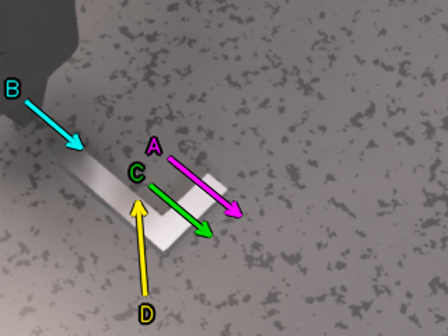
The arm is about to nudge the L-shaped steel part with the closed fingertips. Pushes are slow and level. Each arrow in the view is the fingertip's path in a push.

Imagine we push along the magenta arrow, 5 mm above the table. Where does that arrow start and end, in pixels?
From [170, 158] to [239, 214]

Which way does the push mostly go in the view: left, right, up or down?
right

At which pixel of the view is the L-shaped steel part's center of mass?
[137, 198]

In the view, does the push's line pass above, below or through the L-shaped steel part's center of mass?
Above it

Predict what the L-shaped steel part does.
It slides, and turns clockwise by about 25° (seen from above).
